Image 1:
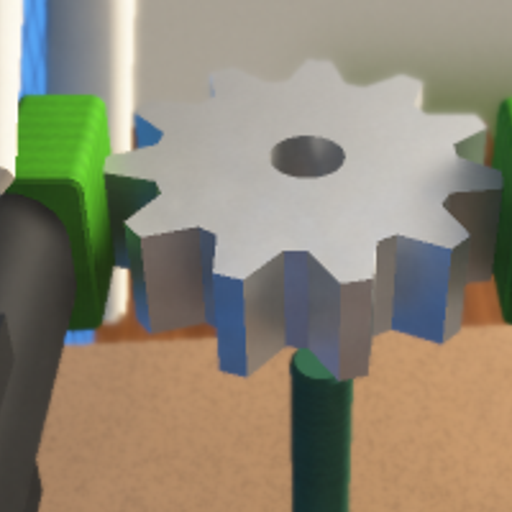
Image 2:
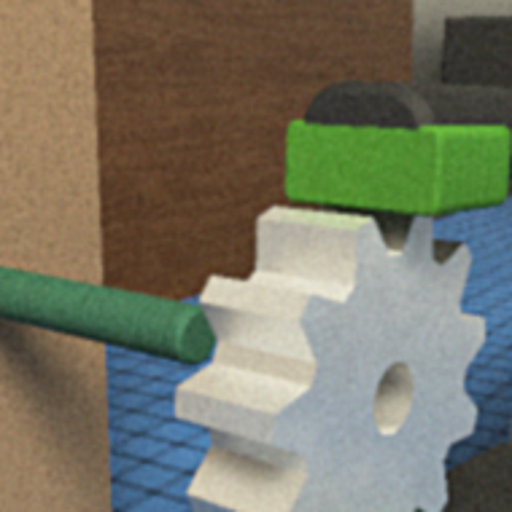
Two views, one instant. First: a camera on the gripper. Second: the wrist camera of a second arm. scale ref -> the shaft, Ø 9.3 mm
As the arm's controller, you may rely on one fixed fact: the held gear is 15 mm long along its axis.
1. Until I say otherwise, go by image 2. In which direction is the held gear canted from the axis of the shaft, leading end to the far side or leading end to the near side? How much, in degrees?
0.0 degrees
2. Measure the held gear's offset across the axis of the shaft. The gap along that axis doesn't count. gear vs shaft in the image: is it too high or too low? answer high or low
low
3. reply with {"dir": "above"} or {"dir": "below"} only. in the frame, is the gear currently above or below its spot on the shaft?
{"dir": "below"}
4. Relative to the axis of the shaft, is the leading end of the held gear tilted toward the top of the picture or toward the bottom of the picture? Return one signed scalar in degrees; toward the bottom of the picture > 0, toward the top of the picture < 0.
0.0
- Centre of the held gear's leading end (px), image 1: (307, 249)
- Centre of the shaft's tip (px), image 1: (321, 359)
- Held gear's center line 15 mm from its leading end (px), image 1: (307, 156)
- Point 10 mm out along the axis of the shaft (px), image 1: (322, 307)
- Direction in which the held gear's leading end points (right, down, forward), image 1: [-0.05, 0.80, 0.59]
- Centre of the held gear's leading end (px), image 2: (301, 376)
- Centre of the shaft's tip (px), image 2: (200, 336)
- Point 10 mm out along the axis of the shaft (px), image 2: (251, 348)
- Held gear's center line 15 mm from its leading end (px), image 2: (393, 398)
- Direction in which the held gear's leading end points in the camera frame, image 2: [-0.78, -0.14, 0.61]
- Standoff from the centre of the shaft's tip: 20 mm
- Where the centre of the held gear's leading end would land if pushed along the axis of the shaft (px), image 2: (196, 351)
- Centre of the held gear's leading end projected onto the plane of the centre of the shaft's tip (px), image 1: (307, 355)
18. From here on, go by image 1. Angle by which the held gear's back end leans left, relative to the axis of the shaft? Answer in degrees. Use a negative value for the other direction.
0.0
